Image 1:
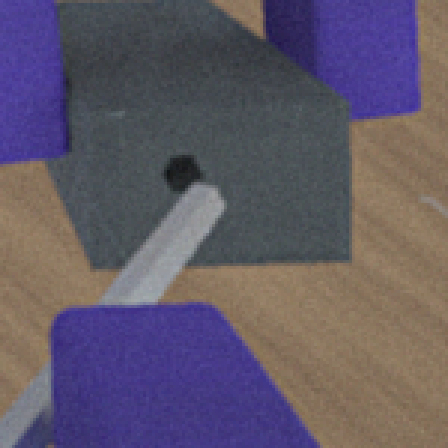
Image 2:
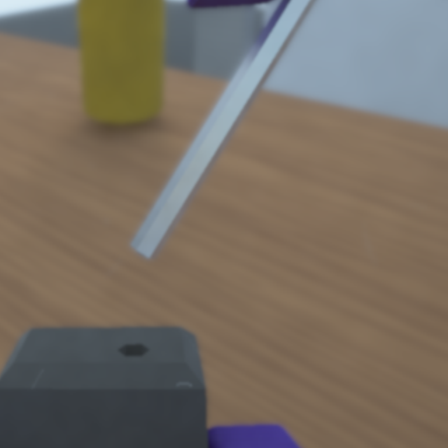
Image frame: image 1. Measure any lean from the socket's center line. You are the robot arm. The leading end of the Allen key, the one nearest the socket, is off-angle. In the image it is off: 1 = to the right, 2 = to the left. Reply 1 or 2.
1
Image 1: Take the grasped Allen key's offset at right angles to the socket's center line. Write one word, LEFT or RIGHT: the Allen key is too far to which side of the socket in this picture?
LEFT
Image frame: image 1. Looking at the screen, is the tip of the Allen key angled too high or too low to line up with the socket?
Too high
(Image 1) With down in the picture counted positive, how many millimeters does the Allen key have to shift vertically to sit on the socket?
2 mm
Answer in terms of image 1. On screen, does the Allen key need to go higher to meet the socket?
No
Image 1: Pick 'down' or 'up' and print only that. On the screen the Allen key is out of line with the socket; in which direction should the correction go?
down
